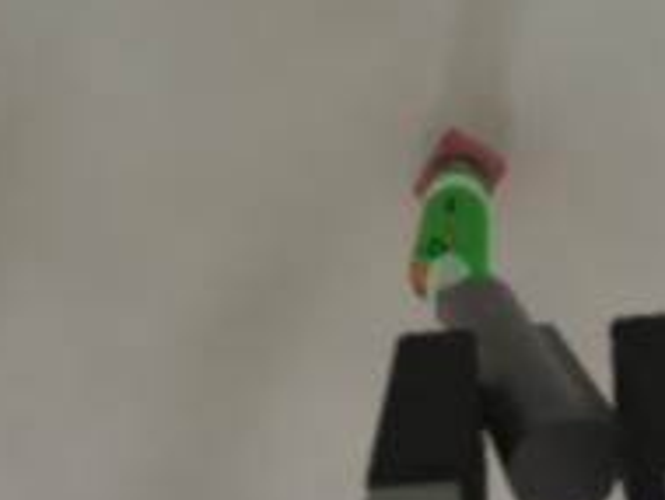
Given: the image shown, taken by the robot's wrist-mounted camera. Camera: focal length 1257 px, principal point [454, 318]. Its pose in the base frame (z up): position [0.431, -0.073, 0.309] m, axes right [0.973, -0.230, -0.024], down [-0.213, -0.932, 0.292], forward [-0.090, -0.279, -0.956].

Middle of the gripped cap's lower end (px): [478, 311]
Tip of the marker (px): [443, 317]
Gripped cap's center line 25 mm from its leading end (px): [512, 374]
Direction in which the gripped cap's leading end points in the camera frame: [-0.13, -0.28, 0.95]
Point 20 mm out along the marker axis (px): [438, 359]
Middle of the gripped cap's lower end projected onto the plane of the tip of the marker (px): [480, 255]
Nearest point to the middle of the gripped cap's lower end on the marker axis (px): [436, 382]
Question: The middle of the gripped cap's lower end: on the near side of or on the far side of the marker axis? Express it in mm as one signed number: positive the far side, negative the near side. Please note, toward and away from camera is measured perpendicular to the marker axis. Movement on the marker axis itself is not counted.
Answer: -10.1
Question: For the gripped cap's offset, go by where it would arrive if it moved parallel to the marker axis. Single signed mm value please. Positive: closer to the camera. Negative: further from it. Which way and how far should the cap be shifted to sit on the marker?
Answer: -10.1
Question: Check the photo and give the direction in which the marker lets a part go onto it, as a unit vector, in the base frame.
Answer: [0.00, 0.00, -1.00]
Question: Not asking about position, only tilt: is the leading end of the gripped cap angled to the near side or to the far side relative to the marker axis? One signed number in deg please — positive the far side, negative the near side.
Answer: 1
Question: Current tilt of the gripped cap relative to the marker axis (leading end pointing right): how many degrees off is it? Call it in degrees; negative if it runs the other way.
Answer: -9
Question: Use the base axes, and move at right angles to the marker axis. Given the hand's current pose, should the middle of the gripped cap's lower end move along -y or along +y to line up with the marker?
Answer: -y
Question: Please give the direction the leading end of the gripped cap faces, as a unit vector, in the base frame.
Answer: [-0.15, 0.03, -0.99]
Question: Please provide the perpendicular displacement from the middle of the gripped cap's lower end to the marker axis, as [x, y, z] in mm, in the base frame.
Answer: [-7.6, -8.2, 0.0]
